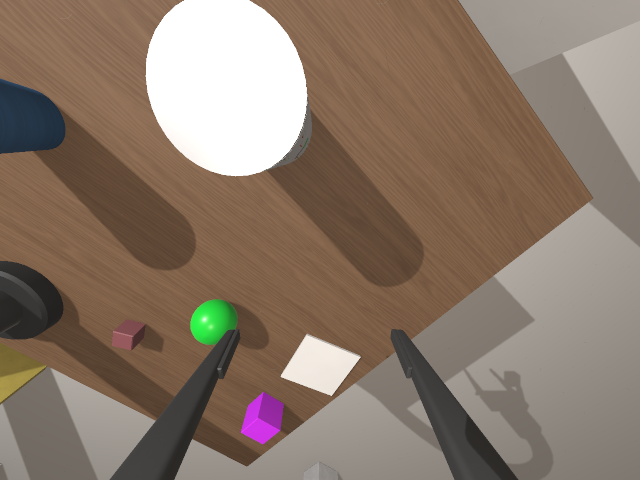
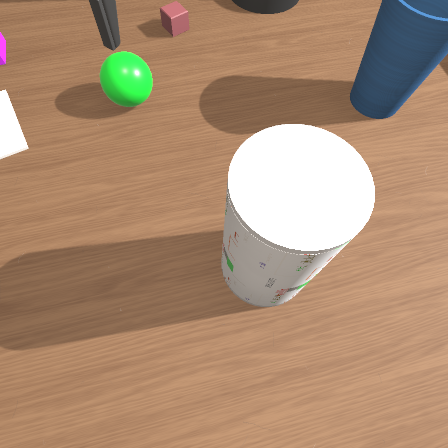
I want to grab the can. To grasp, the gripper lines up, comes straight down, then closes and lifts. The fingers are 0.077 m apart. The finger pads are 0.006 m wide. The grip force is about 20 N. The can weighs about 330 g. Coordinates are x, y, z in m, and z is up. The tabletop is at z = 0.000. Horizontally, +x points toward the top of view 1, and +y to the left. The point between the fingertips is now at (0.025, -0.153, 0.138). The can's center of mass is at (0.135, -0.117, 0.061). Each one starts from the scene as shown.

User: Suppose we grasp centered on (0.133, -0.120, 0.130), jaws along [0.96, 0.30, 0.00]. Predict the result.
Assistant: The fingers miss it, and close on air.

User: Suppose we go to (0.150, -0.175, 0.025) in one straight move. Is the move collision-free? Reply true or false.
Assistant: false

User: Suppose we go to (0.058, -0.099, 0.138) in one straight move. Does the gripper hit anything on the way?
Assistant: No

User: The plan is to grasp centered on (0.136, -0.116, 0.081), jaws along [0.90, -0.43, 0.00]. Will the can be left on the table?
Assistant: No

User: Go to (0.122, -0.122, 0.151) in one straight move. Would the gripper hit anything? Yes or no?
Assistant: No

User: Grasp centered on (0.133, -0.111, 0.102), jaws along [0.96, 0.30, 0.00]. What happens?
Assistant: It's held firmly, and lifts cleanly.
